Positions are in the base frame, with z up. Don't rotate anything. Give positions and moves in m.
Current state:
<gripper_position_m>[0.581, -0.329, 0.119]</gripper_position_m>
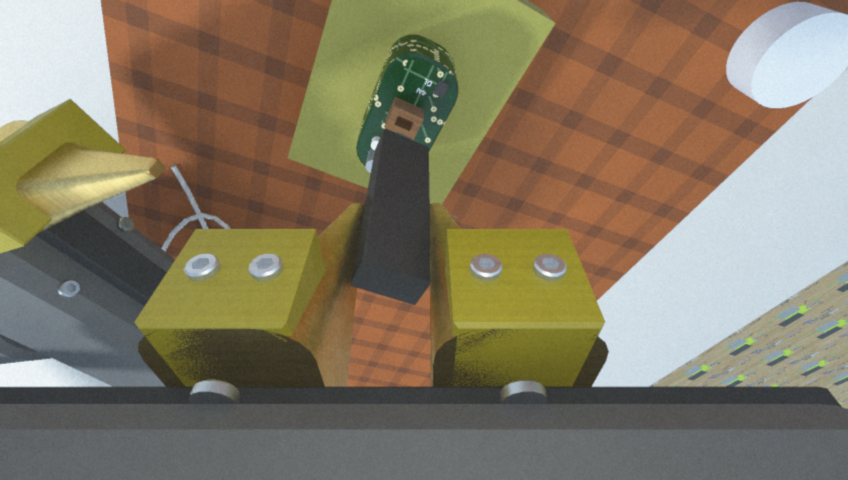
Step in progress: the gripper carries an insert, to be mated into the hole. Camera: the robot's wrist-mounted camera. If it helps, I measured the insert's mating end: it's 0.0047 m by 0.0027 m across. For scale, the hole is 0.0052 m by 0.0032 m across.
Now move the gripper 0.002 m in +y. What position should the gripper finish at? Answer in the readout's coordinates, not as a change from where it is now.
[0.581, -0.327, 0.119]
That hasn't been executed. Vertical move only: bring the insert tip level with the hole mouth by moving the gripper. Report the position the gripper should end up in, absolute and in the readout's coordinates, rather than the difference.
[0.581, -0.329, 0.110]
